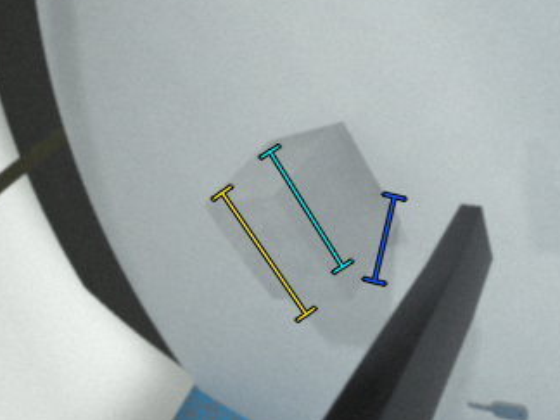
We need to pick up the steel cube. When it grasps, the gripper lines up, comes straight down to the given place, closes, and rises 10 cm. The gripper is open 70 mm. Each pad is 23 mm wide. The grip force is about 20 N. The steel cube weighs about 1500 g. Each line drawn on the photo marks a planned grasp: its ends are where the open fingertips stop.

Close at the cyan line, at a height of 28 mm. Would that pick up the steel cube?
Yes
